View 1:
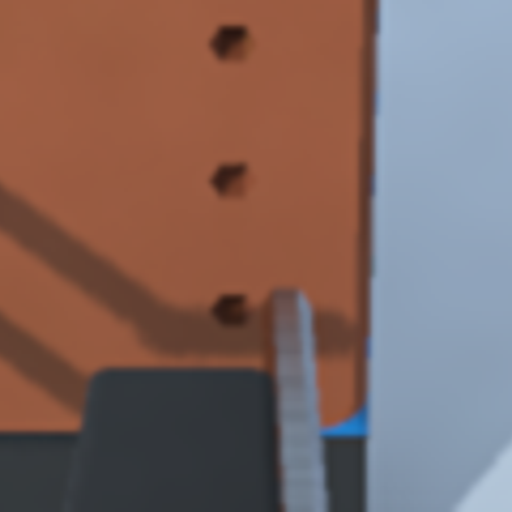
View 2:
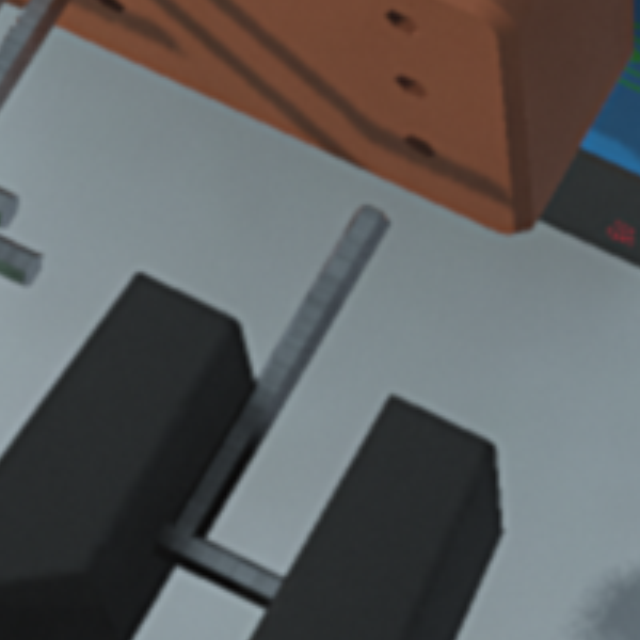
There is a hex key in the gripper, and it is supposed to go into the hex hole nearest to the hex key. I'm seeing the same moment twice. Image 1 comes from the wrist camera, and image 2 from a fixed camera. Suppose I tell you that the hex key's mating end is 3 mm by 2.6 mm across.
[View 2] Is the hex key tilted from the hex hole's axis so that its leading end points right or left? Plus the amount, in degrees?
0°
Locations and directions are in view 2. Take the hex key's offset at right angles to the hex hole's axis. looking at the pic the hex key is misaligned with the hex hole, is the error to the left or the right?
to the right
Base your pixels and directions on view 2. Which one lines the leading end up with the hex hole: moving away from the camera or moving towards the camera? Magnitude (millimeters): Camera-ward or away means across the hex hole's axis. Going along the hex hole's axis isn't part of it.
1.5 mm away
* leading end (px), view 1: [285, 303]
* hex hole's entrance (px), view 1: [233, 180]
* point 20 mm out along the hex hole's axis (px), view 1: [238, 433]
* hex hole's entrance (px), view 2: [411, 86]
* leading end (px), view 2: [375, 214]
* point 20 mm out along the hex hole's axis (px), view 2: [291, 290]
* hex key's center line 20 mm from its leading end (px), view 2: [251, 423]
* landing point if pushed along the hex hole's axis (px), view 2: [443, 97]
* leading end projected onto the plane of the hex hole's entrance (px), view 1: [276, 171]
